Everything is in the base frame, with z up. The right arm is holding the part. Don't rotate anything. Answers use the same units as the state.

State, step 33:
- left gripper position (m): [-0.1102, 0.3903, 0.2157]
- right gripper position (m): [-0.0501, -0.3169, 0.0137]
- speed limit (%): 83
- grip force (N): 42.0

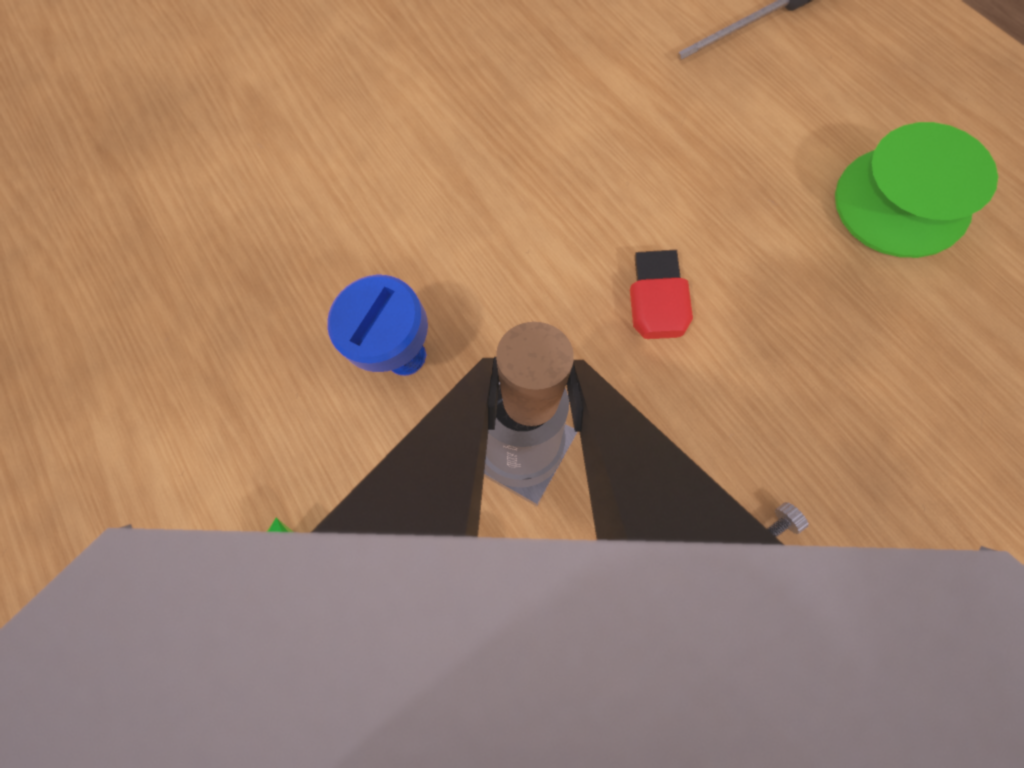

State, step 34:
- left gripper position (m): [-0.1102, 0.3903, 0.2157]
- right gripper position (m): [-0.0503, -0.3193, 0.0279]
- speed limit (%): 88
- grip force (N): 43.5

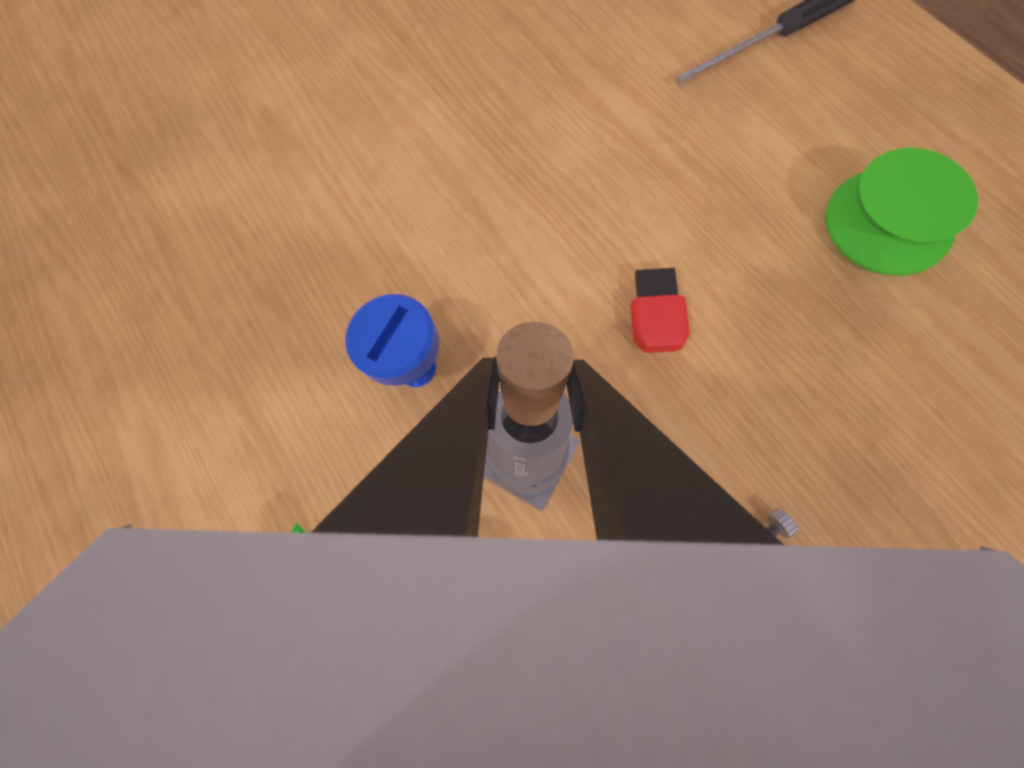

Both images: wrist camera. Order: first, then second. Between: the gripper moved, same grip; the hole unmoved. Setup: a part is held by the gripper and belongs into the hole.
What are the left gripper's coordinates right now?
[-0.1102, 0.3903, 0.2157]

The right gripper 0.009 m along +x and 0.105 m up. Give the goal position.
[-0.0413, -0.3193, 0.1329]
